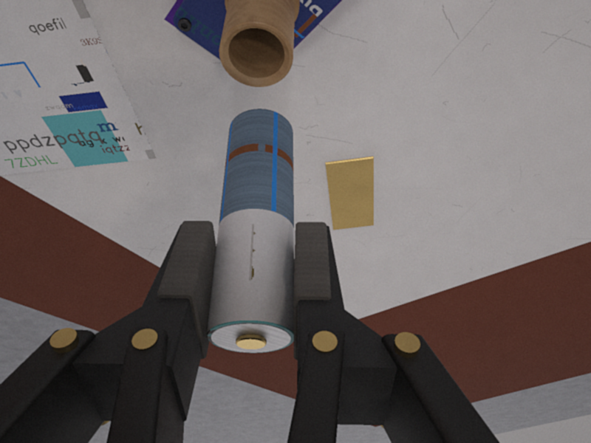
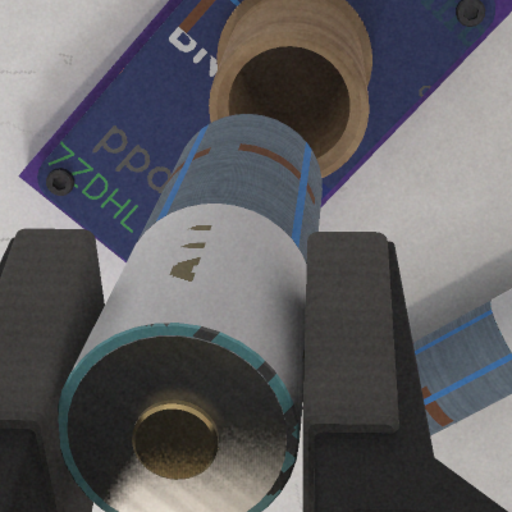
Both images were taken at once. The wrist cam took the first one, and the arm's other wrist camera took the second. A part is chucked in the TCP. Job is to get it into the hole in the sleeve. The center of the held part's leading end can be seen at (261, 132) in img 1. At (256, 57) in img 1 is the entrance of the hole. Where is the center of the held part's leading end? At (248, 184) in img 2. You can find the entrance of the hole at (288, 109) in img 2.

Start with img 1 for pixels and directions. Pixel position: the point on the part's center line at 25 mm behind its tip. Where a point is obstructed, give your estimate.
(258, 192)
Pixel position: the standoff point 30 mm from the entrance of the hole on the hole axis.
(250, 108)
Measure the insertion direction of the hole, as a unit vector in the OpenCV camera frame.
[0.02, -0.81, 0.59]
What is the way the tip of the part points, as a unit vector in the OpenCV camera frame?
[-0.01, -0.82, 0.58]
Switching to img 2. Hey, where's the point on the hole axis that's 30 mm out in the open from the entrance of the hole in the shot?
(282, 160)
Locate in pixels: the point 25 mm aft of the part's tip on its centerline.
(230, 247)
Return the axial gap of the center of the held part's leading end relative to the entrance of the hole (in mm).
41.7
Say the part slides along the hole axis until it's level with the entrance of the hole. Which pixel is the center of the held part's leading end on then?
(263, 109)
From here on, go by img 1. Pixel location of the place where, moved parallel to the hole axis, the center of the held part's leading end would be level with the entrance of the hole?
(267, 57)
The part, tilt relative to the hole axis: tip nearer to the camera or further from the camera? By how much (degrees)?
1° nearer
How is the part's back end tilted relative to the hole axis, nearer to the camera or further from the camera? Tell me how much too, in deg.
1° further
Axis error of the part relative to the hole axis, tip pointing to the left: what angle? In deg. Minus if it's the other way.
2
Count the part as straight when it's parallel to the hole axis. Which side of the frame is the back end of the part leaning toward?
Right
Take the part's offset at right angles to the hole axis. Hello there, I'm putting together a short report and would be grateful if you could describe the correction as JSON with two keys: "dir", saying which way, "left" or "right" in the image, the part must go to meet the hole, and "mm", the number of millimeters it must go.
{"dir": "left", "mm": 4.4}
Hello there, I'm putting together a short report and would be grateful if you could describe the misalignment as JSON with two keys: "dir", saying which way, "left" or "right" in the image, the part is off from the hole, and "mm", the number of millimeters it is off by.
{"dir": "right", "mm": 4.4}
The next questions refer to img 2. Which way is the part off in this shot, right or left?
It's off to the left.
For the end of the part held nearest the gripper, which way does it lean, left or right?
left
